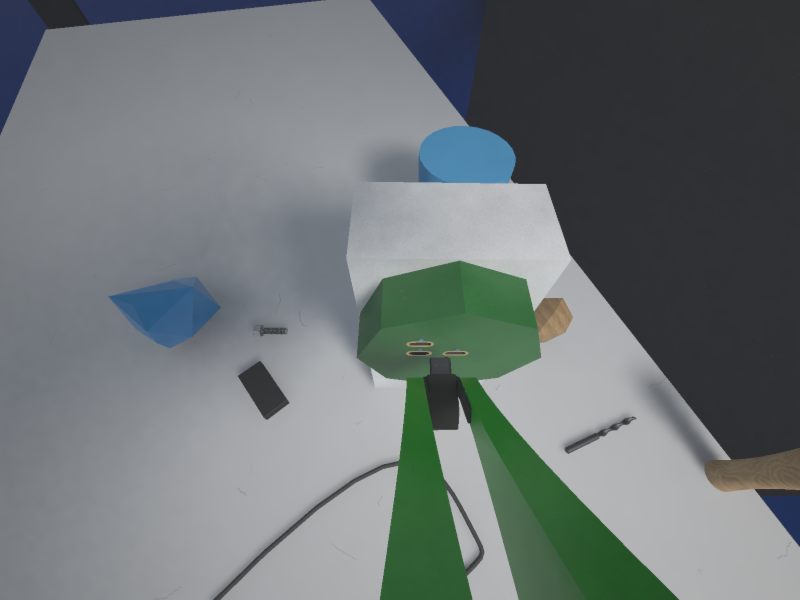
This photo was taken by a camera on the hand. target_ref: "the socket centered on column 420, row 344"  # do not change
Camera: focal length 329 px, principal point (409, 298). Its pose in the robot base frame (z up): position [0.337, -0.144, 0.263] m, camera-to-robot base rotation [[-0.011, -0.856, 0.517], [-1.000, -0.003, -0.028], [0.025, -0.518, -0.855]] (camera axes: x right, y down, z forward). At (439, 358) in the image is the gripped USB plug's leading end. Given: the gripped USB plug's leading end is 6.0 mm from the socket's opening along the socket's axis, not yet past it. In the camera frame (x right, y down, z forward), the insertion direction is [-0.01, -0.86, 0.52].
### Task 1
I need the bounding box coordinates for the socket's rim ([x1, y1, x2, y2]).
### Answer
[409, 342, 431, 345]

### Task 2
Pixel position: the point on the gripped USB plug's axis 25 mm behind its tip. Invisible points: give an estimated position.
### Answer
(444, 425)

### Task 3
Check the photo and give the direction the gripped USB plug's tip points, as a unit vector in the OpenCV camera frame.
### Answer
[-0.02, -0.89, 0.46]

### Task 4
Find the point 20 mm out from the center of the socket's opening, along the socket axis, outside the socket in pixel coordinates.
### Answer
(421, 393)

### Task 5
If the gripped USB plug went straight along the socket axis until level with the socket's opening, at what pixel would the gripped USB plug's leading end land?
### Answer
(439, 344)

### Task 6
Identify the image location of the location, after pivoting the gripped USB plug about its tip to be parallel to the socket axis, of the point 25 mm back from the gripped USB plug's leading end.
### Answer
(444, 424)

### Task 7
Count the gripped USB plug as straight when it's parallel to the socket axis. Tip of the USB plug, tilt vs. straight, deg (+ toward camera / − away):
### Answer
4.0°

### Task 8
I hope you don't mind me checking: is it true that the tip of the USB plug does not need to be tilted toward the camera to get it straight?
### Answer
Yes

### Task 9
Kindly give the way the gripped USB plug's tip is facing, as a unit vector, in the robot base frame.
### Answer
[1.00, 0.01, 0.07]

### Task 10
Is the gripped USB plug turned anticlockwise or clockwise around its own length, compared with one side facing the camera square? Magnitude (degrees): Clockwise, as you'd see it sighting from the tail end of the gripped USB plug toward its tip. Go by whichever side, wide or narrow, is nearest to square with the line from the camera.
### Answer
Clockwise, 7.3°

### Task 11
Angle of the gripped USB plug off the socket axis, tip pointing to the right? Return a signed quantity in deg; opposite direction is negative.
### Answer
0.1

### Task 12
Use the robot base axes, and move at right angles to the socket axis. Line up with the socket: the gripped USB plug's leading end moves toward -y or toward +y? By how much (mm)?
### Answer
+y, 8 mm

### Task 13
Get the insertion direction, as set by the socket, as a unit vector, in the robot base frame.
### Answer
[1.00, 0.00, 0.00]

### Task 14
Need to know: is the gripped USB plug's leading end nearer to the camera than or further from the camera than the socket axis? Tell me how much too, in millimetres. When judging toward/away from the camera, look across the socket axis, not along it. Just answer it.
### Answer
Further, 1 mm

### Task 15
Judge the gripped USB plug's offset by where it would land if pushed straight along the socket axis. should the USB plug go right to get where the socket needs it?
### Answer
no

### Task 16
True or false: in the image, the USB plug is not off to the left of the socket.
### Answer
True

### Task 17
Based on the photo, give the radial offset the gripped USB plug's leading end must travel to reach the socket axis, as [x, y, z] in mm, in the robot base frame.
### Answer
[0.0, 7.6, -0.1]

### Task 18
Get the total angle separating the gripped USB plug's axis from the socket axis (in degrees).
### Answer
4.0°
